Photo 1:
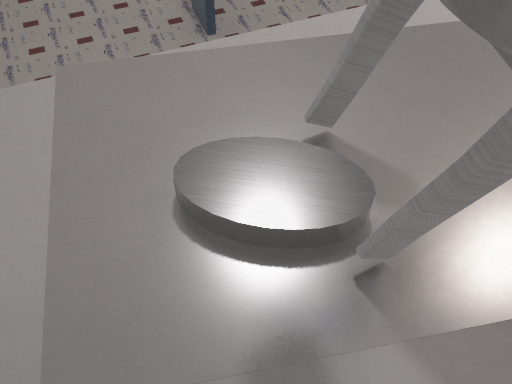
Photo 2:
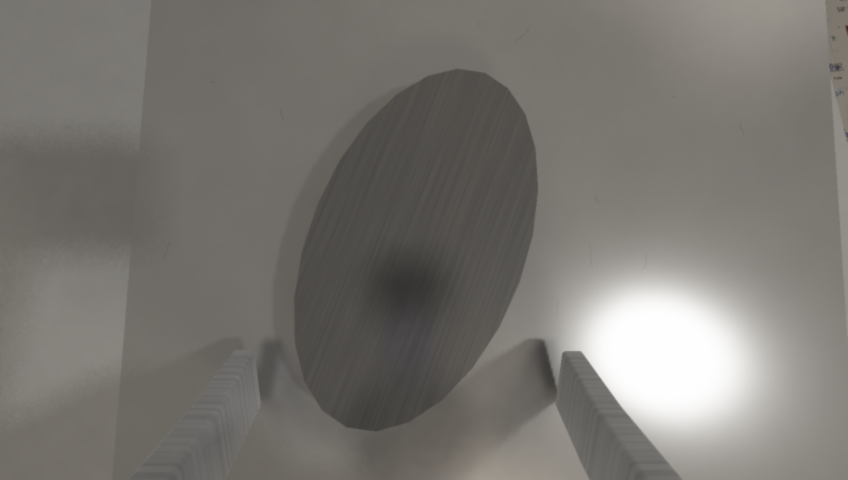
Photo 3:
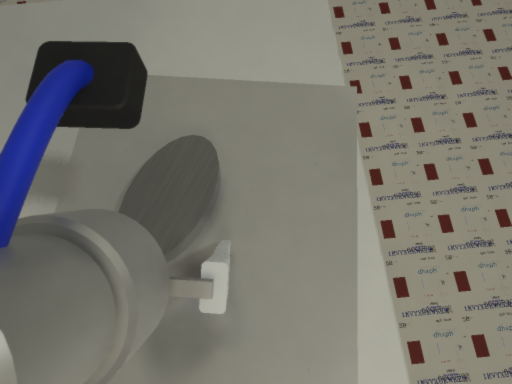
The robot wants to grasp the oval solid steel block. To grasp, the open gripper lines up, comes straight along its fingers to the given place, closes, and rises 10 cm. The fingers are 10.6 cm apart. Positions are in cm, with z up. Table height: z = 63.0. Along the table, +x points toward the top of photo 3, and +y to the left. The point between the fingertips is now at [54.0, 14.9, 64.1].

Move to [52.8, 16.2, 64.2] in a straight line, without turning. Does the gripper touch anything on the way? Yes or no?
No
